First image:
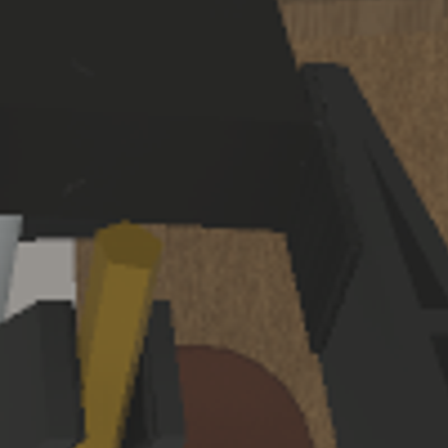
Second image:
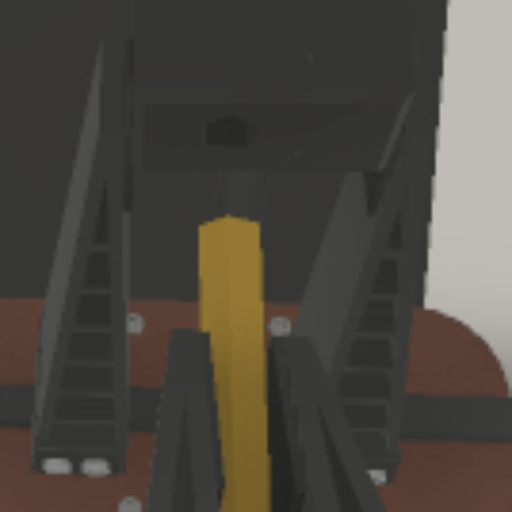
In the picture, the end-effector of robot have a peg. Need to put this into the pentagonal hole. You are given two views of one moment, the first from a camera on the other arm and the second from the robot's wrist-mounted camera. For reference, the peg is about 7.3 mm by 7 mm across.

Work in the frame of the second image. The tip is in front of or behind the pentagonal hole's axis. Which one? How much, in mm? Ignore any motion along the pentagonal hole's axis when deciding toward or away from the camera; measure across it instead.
Behind, 2 mm

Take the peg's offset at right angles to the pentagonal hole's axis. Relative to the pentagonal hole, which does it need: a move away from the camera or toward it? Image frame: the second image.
toward
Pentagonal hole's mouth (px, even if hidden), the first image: (144, 149)
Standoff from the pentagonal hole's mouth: 12 mm

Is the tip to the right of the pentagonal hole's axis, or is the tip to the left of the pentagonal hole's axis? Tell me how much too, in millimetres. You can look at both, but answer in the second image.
0 mm
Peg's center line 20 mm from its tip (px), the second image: (234, 389)
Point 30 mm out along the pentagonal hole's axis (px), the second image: (233, 363)
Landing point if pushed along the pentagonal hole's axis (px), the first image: (146, 165)

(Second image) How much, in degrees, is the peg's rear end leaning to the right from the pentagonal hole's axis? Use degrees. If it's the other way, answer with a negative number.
0
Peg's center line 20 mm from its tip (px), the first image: (106, 366)
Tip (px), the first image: (130, 244)
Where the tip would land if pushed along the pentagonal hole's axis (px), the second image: (227, 141)
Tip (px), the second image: (229, 228)

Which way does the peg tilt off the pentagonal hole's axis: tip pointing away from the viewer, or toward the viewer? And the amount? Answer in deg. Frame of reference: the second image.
Toward, 2 deg

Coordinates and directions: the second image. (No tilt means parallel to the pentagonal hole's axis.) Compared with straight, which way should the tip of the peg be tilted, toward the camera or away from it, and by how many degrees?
Away from the camera, 2°
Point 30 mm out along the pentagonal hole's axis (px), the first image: (108, 333)
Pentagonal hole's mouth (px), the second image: (228, 132)
